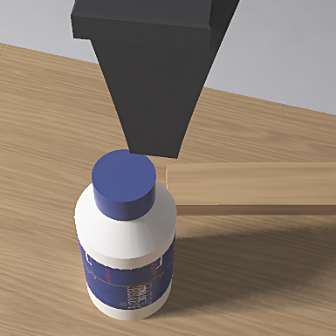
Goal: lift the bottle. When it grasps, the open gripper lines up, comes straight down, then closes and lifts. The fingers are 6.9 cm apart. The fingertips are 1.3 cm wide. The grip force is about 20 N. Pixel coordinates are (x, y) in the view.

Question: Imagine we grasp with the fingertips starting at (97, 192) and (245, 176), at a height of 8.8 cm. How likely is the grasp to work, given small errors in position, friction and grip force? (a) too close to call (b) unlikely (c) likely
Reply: a
